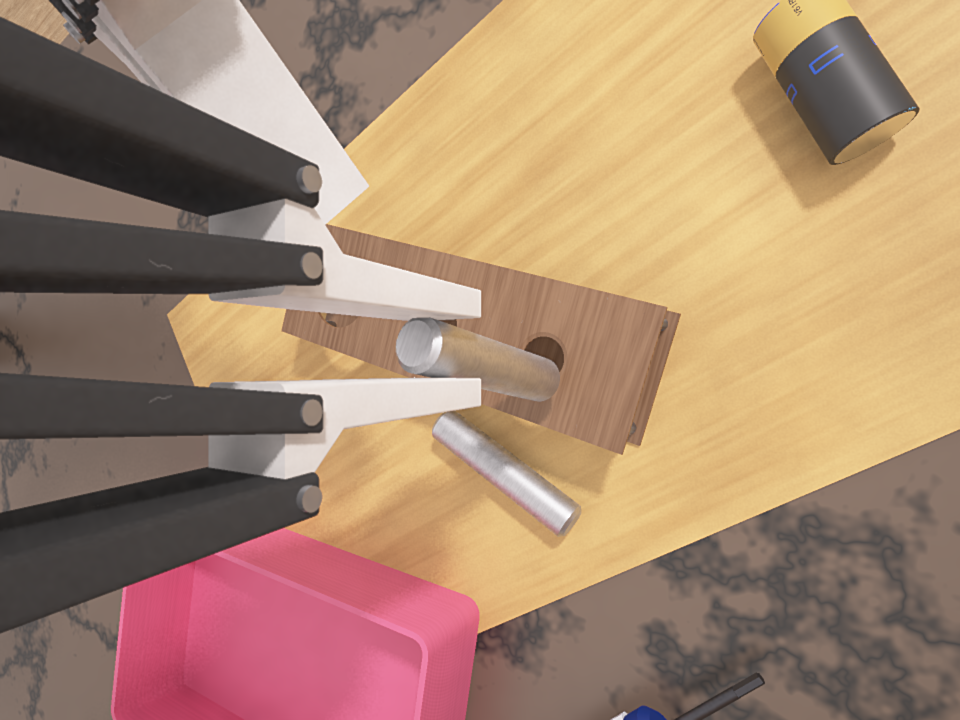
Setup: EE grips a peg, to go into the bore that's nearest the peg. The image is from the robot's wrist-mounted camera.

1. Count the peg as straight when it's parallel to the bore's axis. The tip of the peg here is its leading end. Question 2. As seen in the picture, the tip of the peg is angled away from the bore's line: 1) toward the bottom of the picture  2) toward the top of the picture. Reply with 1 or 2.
1

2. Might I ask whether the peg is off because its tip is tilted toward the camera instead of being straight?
Yes

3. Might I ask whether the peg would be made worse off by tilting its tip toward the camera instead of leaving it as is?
Yes

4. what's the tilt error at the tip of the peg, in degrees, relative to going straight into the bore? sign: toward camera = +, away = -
+7°

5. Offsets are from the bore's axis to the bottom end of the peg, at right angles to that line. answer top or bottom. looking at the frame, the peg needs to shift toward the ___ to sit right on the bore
top

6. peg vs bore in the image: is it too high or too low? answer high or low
low

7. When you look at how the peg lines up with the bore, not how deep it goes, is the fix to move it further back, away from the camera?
Yes

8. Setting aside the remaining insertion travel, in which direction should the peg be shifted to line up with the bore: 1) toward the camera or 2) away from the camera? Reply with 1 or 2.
2

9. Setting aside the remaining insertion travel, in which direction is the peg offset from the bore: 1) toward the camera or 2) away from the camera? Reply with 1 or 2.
1
